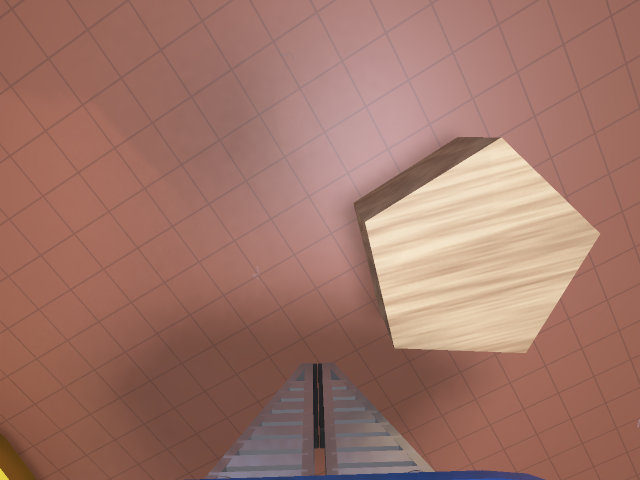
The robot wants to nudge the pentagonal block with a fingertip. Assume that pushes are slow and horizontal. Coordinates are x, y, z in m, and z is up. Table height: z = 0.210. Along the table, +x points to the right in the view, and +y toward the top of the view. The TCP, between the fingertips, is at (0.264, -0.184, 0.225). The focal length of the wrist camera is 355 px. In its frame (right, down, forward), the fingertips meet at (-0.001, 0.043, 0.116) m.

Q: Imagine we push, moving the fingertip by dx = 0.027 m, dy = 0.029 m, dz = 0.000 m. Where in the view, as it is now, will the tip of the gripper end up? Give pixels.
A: (406, 290)

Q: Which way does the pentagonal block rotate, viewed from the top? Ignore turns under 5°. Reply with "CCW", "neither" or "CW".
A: neither
